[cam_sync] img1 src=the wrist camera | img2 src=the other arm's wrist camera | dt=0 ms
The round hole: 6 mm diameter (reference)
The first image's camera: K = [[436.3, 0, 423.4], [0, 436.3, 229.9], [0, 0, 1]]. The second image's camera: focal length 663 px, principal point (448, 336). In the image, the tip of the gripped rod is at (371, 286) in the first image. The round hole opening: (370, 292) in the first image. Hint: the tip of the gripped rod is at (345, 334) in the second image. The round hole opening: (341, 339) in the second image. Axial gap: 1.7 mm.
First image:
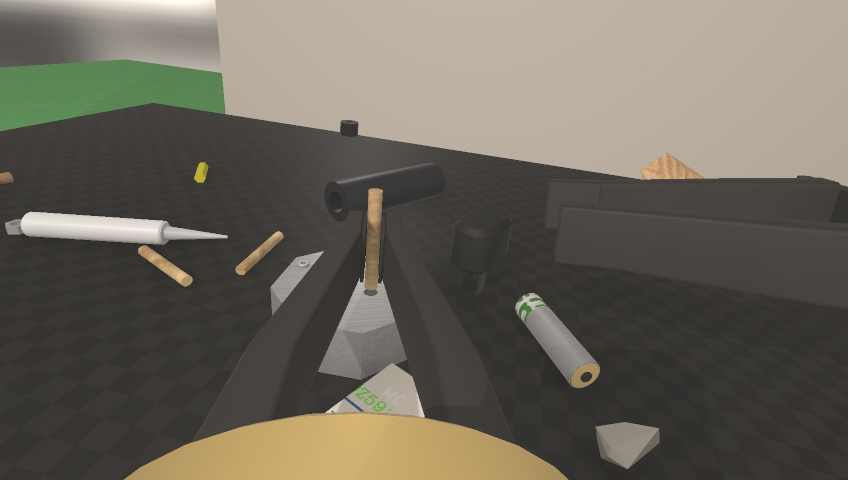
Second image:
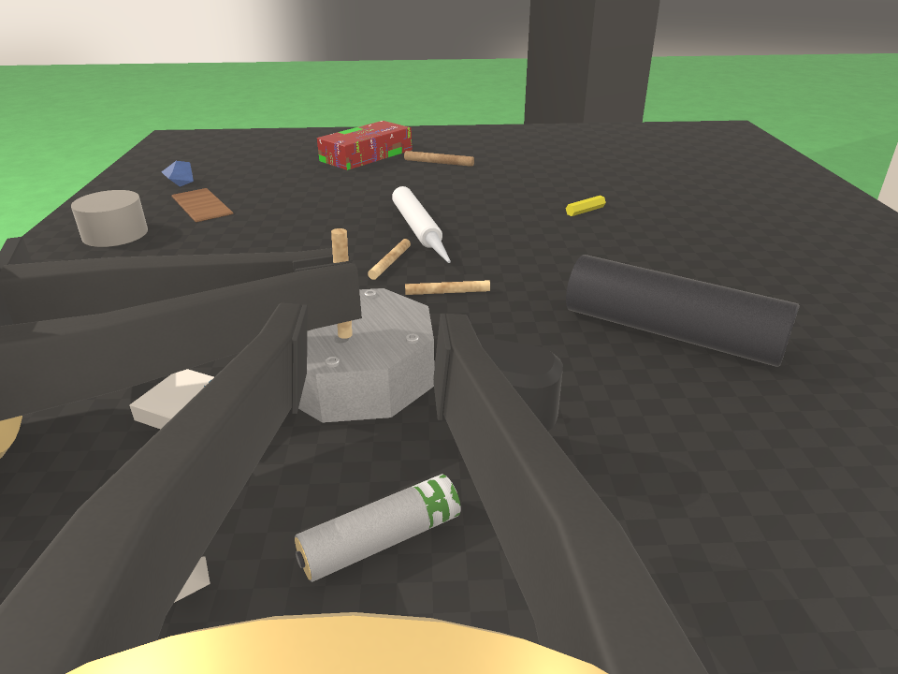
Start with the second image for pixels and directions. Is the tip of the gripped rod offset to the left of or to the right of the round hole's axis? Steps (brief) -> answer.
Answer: Tip at (345, 334), round hole at (341, 339)
Gap along the axis ≈ 1.7 mm
Pushed straight in, it lands at (345, 338)
Its miss has a component of 4.3 px right
Scale that way ≈ 2.53 px/mm
Offset = 4.3 / 2.53 = 1.7 mm
Answer: right

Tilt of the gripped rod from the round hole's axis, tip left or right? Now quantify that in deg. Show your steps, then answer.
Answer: Tip at (345, 334)
30 mm back along its center line: (341, 266)
If it were straight, that would be at (337, 267)
The difference has a component of 3.3 px right
At about 2.69 px/mm, that's 3.3 / 2.69 = 1.2 mm
Its back end leans asin(1.2 / 30) = 2° that way, so its tip points left
Answer: left, 2°
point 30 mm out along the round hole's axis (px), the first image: (374, 229)
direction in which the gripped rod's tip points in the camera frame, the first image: [-0.09, 0.92, 0.39]
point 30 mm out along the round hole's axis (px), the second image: (333, 271)
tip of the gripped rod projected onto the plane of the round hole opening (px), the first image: (370, 289)

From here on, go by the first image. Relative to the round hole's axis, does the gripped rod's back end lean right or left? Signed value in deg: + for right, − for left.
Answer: -1
